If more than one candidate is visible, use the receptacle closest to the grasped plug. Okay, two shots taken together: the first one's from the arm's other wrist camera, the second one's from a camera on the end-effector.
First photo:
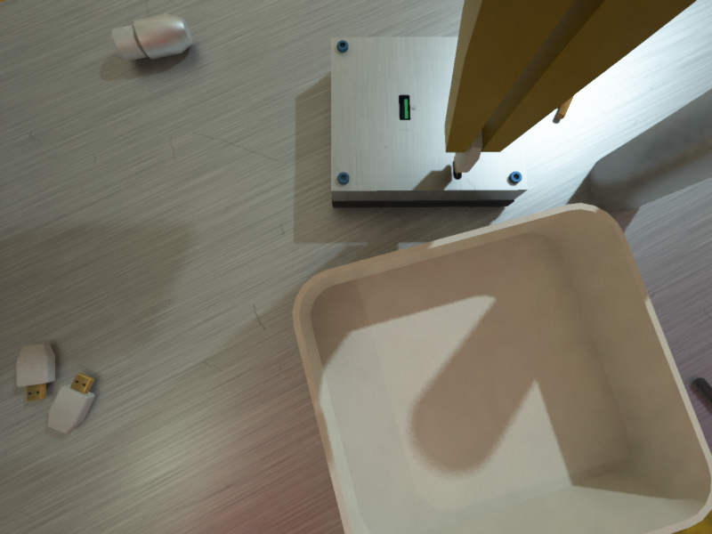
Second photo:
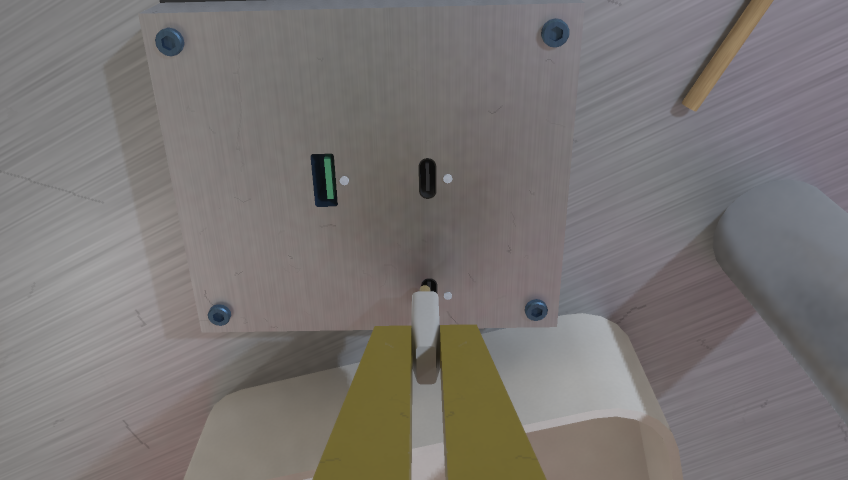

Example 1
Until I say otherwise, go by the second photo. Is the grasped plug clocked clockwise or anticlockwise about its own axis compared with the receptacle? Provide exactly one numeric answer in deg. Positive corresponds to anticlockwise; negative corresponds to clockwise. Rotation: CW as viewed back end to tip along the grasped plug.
0.0

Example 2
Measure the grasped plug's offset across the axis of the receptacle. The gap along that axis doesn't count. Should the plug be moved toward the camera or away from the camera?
away from the camera

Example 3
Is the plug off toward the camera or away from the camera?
toward the camera
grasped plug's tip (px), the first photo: [456, 164]
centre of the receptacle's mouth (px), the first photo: [457, 169]
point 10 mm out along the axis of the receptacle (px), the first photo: [464, 159]
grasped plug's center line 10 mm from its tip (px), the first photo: [464, 153]
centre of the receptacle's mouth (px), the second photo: [429, 295]
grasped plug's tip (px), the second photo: [425, 299]
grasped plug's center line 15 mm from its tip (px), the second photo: [425, 337]
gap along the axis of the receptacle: 3.3 mm
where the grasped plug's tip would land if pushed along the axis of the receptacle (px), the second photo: [424, 292]
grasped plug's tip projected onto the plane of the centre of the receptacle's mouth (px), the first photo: [454, 167]

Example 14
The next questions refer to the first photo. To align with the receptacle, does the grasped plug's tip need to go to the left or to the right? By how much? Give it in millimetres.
1.1 mm right

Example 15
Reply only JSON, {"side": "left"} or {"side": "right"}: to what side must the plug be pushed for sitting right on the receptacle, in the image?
{"side": "right"}
